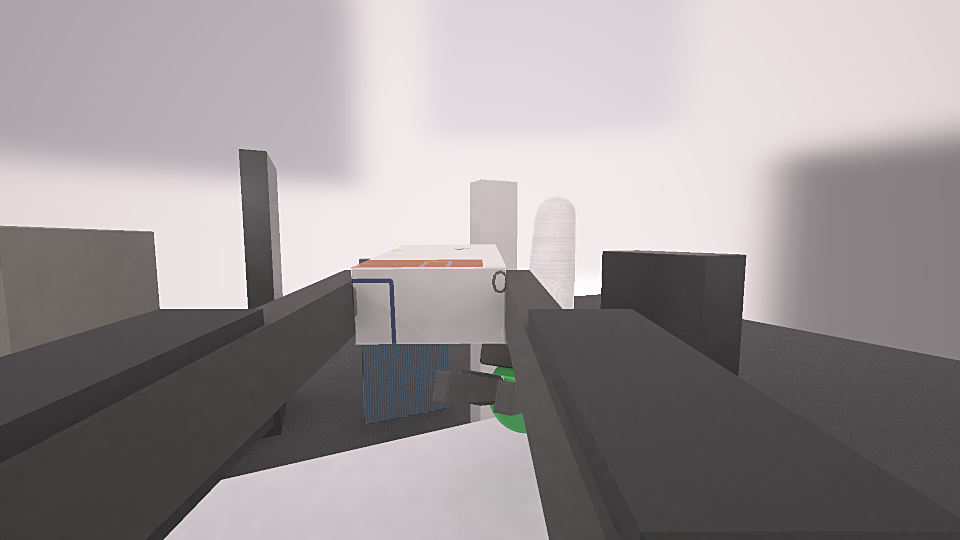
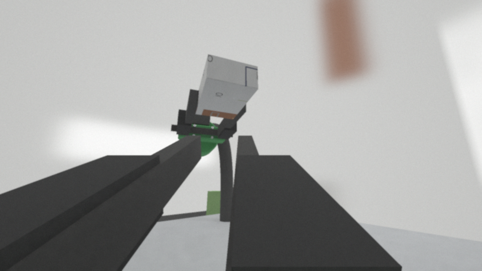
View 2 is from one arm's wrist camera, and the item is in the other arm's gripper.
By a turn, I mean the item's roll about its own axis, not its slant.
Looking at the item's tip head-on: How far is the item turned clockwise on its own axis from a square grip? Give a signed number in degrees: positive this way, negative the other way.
0.4
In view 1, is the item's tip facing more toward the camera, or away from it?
Away
